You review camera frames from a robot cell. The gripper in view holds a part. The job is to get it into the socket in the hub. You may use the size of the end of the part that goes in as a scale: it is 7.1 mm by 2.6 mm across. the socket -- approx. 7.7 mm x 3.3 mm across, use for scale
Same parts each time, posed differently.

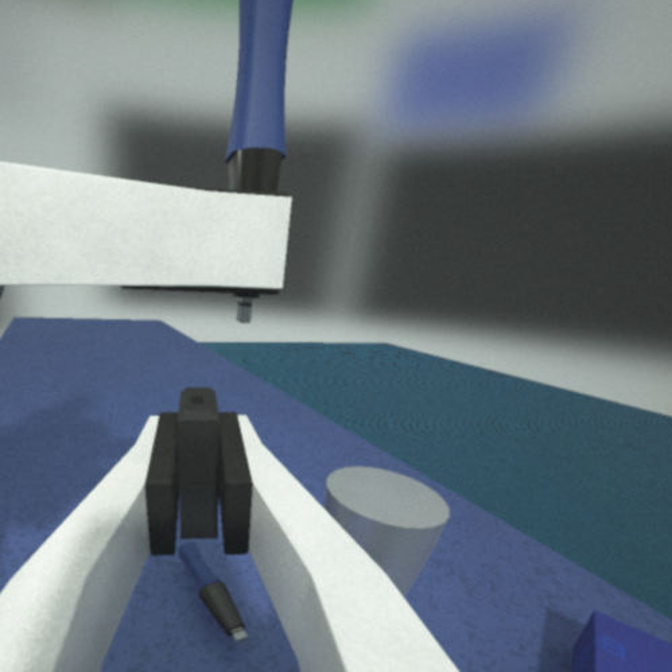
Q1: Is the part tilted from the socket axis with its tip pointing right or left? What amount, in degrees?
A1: 2 degrees left
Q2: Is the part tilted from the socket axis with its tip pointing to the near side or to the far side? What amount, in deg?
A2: 2 degrees to the near side

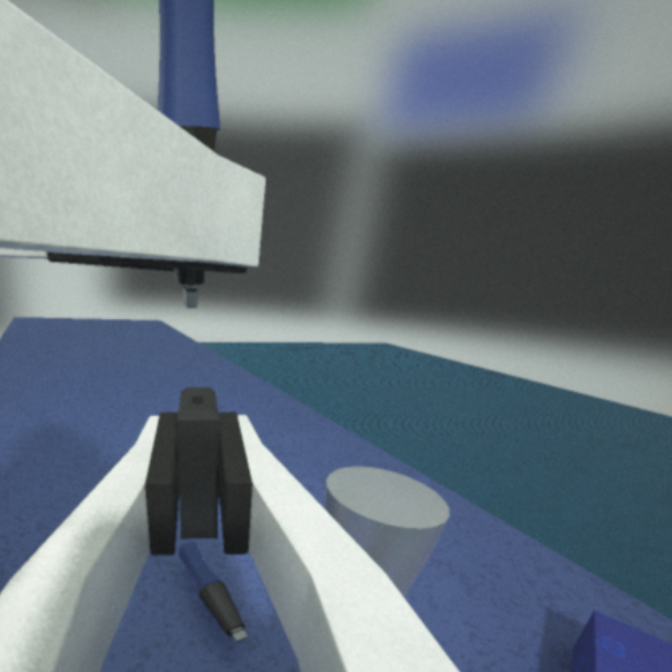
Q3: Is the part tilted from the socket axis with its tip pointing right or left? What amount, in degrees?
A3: 0 degrees
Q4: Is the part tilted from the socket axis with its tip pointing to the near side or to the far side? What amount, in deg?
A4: 10 degrees to the far side
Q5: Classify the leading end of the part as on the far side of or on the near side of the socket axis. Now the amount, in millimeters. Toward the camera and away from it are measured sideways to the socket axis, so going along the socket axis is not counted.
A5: 0.3 mm to the far side

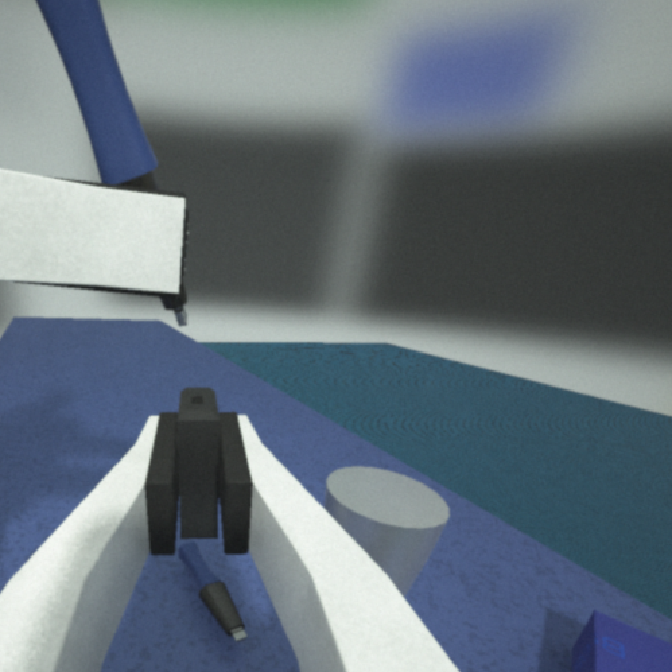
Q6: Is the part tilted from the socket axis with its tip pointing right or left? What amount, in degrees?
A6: 17 degrees right
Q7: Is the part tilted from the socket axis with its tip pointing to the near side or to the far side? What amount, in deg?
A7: 19 degrees to the far side
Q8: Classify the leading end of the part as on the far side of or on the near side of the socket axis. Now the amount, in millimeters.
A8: 7.0 mm to the far side
